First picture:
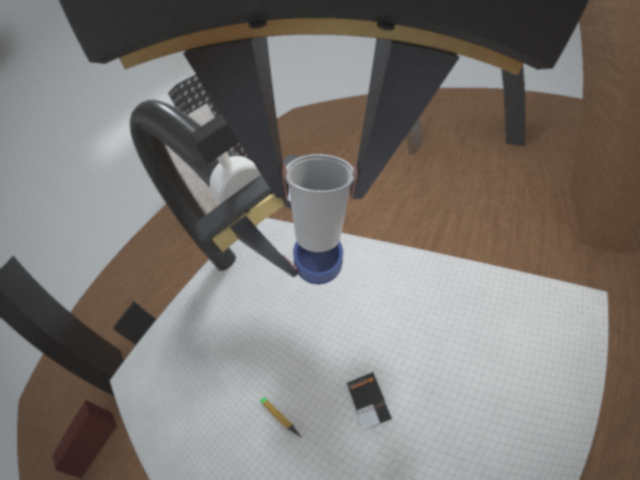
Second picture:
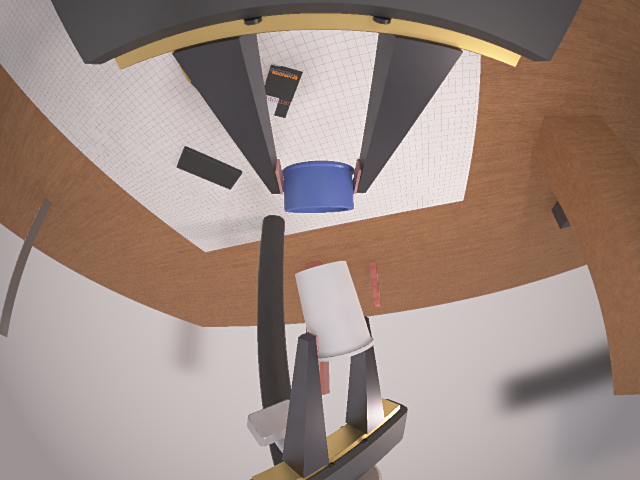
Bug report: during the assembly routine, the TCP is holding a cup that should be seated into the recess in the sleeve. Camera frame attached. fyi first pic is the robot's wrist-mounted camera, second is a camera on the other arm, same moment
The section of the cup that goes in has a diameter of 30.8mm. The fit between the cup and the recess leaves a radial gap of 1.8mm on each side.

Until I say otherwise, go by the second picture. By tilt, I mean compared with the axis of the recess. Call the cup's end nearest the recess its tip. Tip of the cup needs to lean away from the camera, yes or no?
No
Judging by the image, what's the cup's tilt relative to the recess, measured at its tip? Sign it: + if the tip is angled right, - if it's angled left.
-13.2°
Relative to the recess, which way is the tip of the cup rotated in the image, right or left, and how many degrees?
Left, 13.2 degrees
